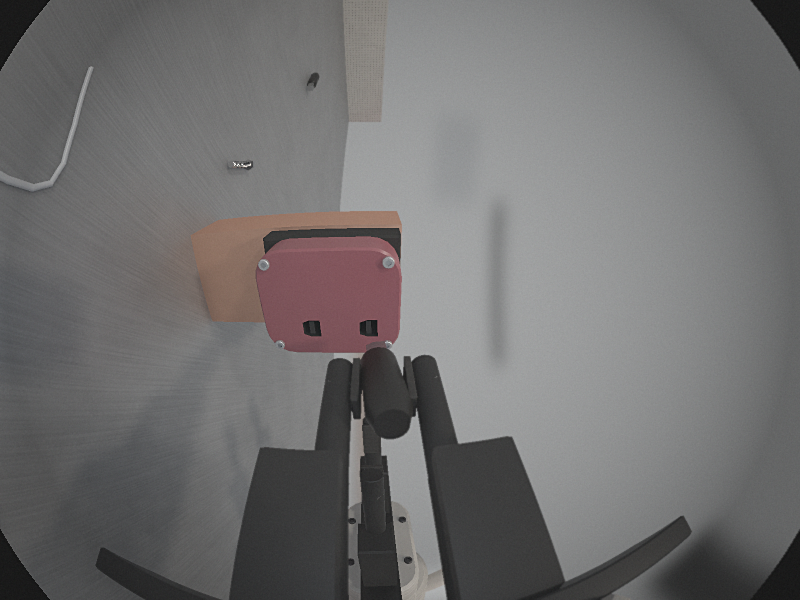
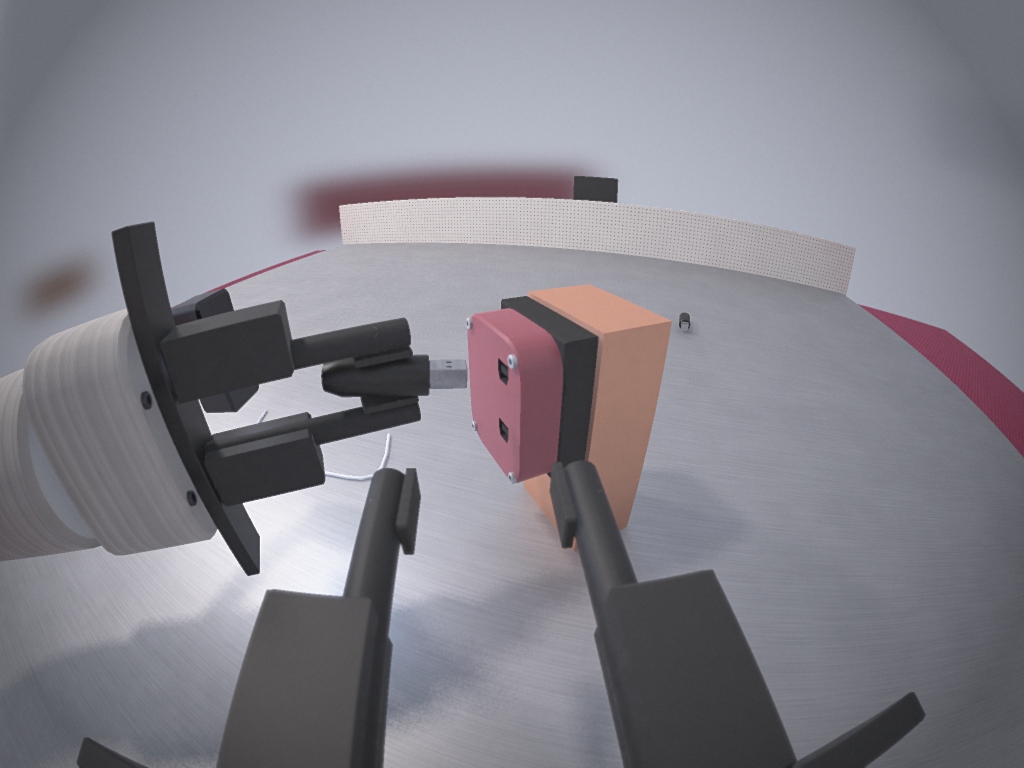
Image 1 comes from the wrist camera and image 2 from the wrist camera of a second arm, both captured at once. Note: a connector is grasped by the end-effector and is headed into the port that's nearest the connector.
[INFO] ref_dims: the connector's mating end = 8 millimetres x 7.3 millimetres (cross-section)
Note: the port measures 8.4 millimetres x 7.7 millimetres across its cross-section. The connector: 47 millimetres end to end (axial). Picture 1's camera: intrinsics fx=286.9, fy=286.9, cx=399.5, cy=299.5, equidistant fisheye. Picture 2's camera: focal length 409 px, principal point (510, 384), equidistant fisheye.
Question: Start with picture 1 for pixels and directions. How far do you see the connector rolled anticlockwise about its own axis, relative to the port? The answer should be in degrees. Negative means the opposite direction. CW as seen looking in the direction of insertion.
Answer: 2
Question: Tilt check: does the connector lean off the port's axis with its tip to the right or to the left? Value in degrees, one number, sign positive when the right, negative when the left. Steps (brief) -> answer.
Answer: Tip at (375, 351)
30 mm back along its center line: (384, 390)
If it were straight, that would be at (377, 411)
The difference has a component of 7.1 px to the right
At about 3.33 px/mm, that's 7.1 / 3.33 = 2.1 mm
Its tail end leans asin(2.1 / 30) = 4° that way, so its tip points to the left
=> -4
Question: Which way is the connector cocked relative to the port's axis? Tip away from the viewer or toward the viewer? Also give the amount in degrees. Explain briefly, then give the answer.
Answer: Tip at (375, 351)
30 mm back along its center line: (384, 390)
If it were straight, that would be at (377, 411)
The difference has a component of 17.4 px toward the viewer
At about 2.15 px/mm, that's 17.4 / 2.15 = 8.1 mm
Its tail end leans asin(8.1 / 30) = 16° that way, so its tip points away from the viewer
=> 16 deg away
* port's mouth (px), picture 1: (368, 328)
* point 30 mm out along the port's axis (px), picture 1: (367, 377)
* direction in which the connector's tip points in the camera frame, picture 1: [-0.16, -0.23, 0.96]
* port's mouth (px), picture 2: (503, 372)
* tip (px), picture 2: (466, 374)
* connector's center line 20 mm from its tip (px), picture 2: (404, 375)
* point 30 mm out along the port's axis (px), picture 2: (418, 391)
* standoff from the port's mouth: 13.7 mm
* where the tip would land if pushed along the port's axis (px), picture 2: (504, 366)
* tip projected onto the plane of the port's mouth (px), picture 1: (375, 330)
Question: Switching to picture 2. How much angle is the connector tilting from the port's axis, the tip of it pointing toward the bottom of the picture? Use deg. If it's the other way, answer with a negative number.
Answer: 11
